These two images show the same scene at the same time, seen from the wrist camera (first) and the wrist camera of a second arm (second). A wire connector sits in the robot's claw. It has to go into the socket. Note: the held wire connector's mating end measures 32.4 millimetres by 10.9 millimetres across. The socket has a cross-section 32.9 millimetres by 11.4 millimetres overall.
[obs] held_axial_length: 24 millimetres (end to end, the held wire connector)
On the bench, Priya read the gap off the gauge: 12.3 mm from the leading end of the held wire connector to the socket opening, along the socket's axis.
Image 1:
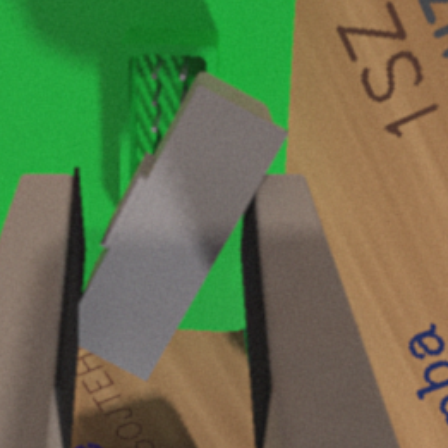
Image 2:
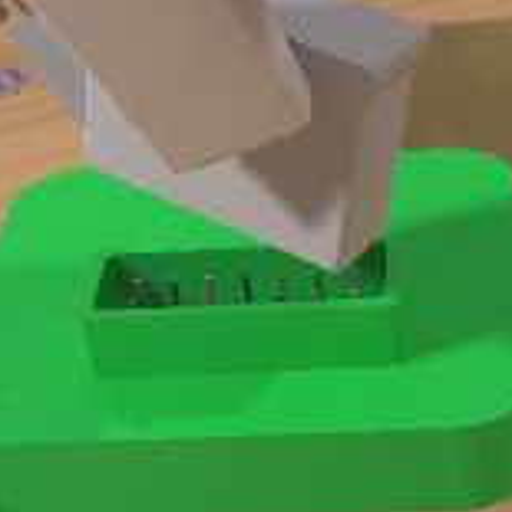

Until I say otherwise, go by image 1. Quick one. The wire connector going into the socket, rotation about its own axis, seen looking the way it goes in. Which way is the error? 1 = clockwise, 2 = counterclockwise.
1
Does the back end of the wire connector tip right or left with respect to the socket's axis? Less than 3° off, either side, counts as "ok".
ok
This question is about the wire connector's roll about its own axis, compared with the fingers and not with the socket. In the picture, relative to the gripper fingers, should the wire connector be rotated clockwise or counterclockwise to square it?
It should be rotated counterclockwise.
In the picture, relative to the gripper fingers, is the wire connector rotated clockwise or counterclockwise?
It's rotated clockwise.
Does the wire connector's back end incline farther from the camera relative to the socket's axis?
No
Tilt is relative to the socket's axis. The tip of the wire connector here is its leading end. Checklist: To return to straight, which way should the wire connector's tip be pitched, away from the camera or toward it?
The tip should be pitched 11.9° toward the camera.
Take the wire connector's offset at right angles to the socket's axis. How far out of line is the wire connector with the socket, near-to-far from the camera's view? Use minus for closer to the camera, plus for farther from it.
-1.3 mm
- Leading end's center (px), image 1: (179, 190)
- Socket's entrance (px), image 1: (167, 159)
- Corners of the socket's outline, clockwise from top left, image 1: (128, 53), (207, 56), (202, 257), (130, 254)
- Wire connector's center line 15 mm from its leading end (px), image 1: (175, 217)
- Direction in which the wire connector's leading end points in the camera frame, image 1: [0.05, -0.21, 0.98]
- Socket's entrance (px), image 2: (242, 275)
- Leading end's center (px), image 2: (233, 196)
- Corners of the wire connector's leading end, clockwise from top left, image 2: (80, 163), (138, 123), (388, 228), (339, 277)
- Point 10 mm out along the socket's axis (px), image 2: (231, 201)
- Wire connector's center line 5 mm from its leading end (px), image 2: (237, 157)
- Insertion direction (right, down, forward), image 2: [0.07, 0.81, 0.58]
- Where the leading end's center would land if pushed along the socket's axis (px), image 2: (246, 289)
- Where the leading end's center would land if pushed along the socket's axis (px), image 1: (185, 155)
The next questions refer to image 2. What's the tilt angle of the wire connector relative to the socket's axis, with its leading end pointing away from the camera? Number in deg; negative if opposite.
4.2
